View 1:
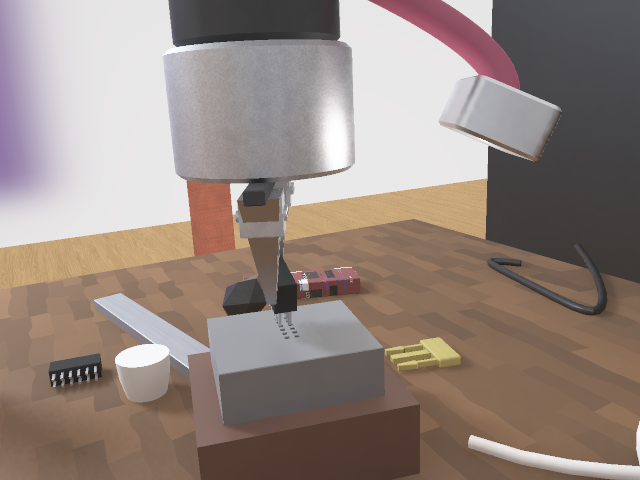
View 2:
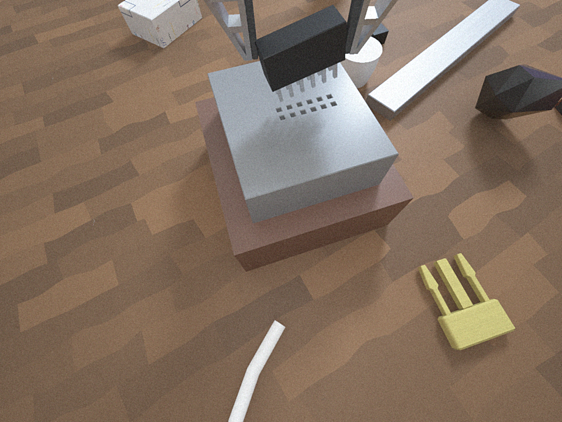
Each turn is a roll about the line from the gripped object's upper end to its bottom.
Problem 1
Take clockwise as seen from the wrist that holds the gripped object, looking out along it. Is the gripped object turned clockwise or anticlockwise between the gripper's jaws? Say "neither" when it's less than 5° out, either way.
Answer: Anticlockwise

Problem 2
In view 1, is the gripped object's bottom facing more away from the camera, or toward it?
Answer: Away

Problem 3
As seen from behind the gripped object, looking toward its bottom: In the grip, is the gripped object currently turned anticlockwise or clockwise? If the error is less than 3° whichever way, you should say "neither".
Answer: Anticlockwise
